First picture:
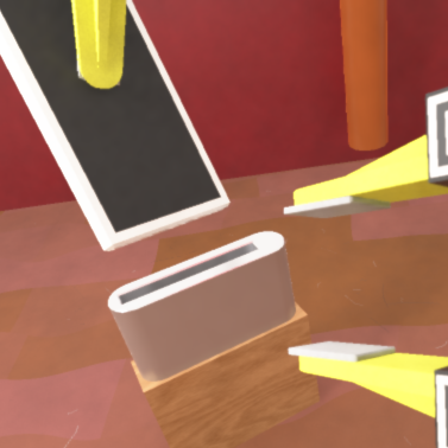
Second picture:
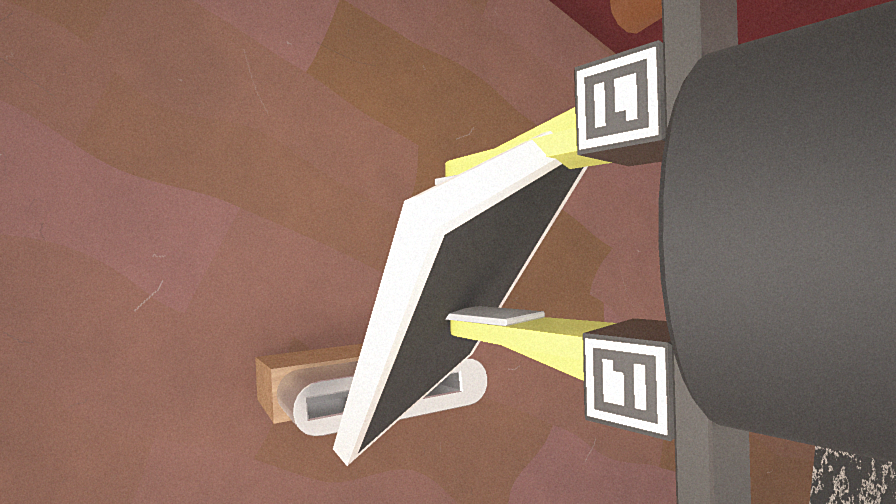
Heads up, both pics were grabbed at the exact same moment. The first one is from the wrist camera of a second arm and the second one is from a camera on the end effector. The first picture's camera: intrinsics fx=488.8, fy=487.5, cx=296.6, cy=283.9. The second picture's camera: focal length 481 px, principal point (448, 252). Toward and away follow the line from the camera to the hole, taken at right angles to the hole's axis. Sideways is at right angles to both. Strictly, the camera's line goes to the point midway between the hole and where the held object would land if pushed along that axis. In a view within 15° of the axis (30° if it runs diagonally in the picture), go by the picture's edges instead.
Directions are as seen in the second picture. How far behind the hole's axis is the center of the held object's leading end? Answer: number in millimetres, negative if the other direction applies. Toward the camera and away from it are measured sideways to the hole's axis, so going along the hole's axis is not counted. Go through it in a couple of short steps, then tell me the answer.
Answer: The second picture: leading end at (409, 397), hole at (390, 394)
The first picture: leading end at (174, 226), hole at (191, 270)
Let g be the gap along the axis, d the offset away from the second picture's camera, and s the offset downward in the second picture
s ≈ -1.6 mm
In the second picture it looks 7.4 mm out along the axis: 0.38 g + 0.93 d + 0.01 s = 7.4
In the first picture it looks 20.9 mm out along the axis: 0.84 g - 0.18 d - 0.51 s = 20.9
Solving: g = 23.6 mm, d = -1.7 mm
So: -1.7

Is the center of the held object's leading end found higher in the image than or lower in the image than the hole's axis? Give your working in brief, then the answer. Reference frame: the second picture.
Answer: Leading end at (409, 397), hole at (390, 394)
Gap along the axis ≈ 23.6 mm
Pushed straight in, it lands at (388, 389)
Its miss has a component of 4.0 px toward the top of the picture
Scale that way ≈ 2.47 px/mm
Offset = 4.0 / 2.47 = 1.6 mm
So: Higher

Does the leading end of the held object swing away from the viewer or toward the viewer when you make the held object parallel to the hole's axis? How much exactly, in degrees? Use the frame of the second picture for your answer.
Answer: Toward, 22°

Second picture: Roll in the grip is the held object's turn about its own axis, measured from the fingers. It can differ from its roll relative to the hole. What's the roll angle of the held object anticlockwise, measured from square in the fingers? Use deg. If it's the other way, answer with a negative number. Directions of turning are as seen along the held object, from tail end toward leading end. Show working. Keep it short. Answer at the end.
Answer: Across its leading end, its midline runs from (405, 393) to (414, 402)
Square in the fingers, that would run from (408, 391) to (411, 403)
So it's rolled about 31° anticlockwise
So: 31

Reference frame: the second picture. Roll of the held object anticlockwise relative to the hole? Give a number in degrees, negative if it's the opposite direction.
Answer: 29

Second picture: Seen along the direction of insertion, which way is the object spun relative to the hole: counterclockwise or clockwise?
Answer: It's spun counterclockwise.
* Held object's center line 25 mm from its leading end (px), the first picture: (148, 175)
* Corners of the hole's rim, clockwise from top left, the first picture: (118, 294), (251, 241), (258, 248), (122, 303)
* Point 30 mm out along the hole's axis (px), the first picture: (173, 215)
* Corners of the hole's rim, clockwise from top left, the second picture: (307, 398), (459, 372), (461, 390), (308, 419)
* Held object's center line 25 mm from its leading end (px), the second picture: (425, 365)
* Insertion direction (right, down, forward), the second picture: [-0.46, 0.11, 0.88]
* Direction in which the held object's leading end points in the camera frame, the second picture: [-0.27, 0.65, 0.71]
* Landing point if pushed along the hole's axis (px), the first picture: (188, 269)

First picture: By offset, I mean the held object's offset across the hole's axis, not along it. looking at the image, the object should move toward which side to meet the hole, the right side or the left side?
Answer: the right side
